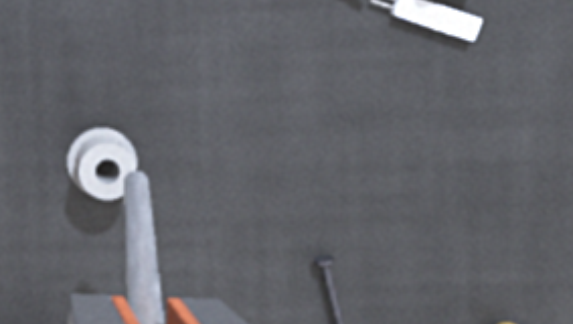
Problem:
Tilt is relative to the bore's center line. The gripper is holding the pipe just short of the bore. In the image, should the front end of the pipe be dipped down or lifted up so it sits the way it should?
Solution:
down

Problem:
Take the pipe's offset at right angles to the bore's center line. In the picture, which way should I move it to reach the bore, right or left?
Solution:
left

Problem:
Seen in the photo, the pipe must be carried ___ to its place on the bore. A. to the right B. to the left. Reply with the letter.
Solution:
B

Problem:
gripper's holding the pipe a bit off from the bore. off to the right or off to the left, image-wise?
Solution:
to the right

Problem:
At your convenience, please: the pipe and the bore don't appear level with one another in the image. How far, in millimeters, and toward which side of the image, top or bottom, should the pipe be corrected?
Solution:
Toward the bottom, 3.0 mm

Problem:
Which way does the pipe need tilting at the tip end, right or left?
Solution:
Left
